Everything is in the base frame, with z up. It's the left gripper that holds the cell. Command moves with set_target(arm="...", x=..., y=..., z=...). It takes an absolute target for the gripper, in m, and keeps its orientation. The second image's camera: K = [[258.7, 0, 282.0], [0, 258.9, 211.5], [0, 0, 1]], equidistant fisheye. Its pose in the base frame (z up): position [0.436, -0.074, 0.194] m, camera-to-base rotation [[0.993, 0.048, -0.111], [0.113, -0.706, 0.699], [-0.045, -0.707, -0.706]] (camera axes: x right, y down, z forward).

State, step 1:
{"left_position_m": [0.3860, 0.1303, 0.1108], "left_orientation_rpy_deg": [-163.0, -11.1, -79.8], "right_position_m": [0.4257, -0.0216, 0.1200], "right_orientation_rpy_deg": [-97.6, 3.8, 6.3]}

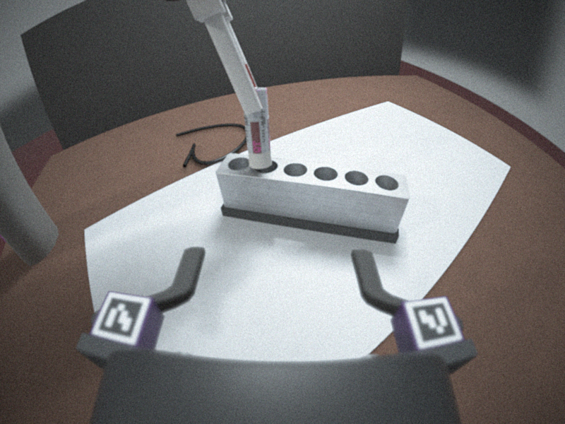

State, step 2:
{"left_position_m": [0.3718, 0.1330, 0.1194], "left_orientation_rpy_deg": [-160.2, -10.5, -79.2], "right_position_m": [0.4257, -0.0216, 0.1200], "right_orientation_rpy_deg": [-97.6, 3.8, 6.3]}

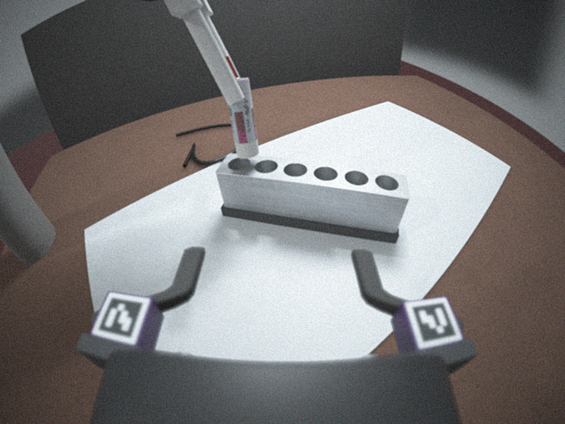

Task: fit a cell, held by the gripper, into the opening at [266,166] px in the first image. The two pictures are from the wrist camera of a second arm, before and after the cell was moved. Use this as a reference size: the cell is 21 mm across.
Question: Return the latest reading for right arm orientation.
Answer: [-97.6, 3.8, 6.3]
